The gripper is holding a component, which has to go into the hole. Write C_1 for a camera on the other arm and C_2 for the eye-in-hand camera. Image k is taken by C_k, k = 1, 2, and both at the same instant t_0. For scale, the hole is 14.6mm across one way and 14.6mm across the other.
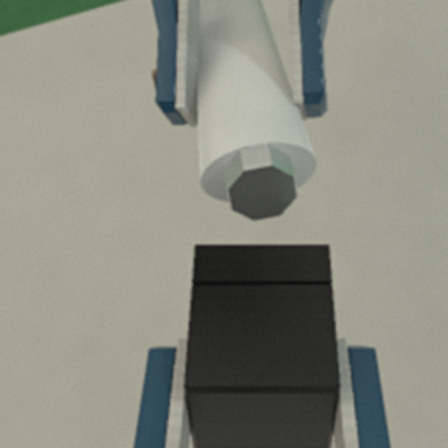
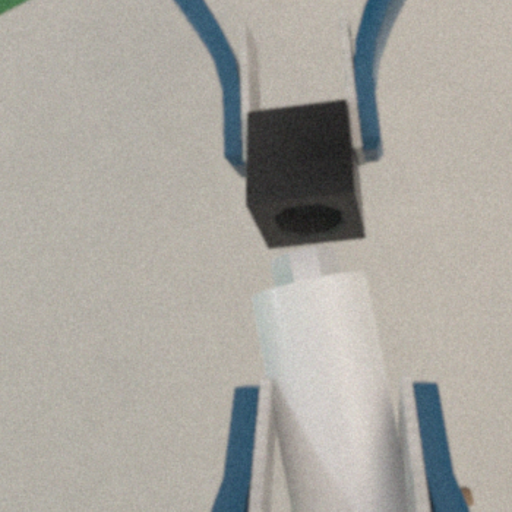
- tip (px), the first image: (262, 193)
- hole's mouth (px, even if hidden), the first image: (262, 280)
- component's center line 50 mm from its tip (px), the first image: (236, 54)
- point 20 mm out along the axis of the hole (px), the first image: (262, 188)
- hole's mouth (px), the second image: (309, 222)
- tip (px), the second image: (302, 255)
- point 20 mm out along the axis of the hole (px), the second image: (313, 314)
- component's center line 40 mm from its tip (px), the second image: (348, 488)
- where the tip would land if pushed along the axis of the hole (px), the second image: (300, 202)
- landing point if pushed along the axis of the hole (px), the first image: (262, 250)

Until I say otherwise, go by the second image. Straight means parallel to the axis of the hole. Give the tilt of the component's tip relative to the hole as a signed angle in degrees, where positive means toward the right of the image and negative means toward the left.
-9.0°

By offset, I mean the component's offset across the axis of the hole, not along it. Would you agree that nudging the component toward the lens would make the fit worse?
Yes

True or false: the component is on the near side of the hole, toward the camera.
True

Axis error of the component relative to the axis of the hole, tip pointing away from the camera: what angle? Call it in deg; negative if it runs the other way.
-11.6

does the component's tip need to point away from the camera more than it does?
yes

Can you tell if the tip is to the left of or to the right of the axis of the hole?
left

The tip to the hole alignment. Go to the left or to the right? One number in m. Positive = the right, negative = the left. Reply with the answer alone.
0.002

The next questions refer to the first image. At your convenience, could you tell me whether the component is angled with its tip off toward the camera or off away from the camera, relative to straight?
Toward

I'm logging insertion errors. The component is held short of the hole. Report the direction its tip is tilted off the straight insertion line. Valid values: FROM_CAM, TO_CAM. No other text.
TO_CAM
